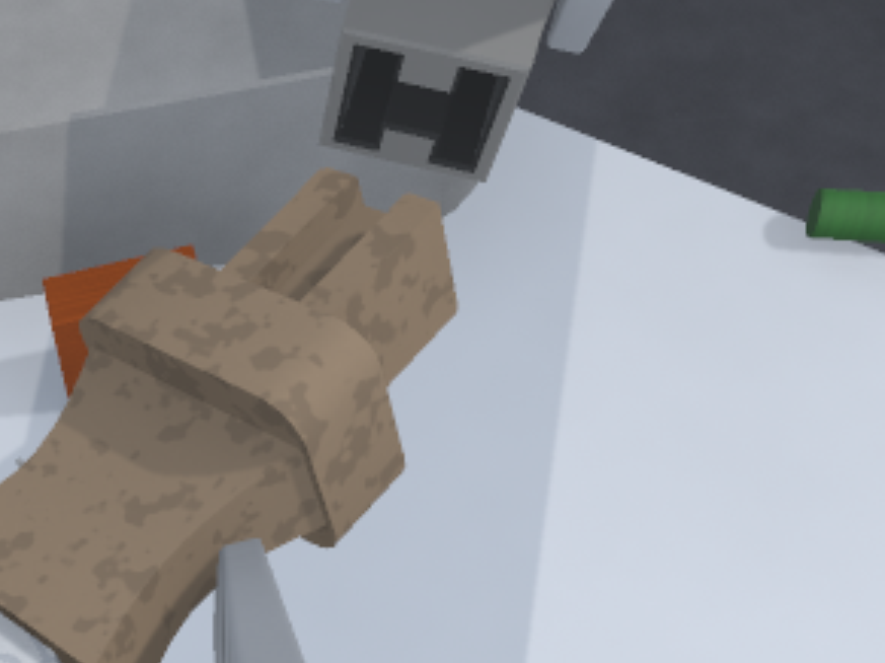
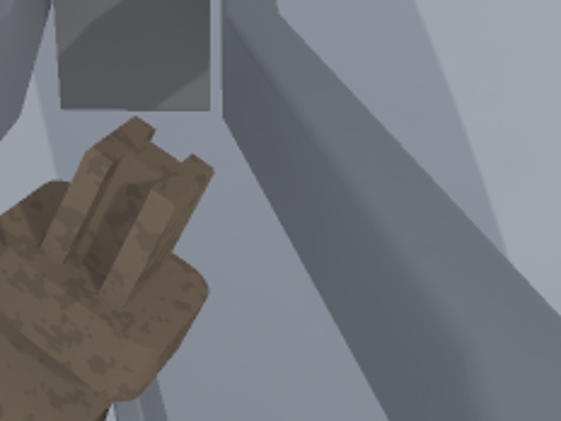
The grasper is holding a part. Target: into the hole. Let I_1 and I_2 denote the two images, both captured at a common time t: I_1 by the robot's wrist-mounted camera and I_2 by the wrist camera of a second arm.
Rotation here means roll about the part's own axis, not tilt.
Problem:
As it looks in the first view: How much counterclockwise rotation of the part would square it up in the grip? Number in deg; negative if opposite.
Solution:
-24
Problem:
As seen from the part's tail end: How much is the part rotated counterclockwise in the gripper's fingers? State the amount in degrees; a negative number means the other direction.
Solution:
+24
